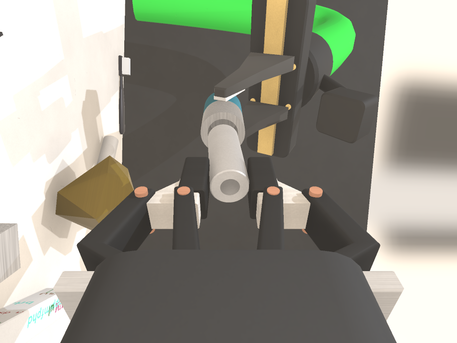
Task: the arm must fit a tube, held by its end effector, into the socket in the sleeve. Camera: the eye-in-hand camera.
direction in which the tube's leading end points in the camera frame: [-0.08, -0.53, 0.84]
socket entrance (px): (222, 133)
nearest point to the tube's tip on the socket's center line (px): (222, 141)
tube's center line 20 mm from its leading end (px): (225, 156)
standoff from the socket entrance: 10.2 mm
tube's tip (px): (222, 138)
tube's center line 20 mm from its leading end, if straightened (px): (223, 156)
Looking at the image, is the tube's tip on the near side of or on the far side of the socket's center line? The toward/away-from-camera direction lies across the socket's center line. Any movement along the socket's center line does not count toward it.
near side
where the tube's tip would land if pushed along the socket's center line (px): (222, 130)
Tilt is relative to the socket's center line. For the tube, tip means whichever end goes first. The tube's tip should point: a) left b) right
b
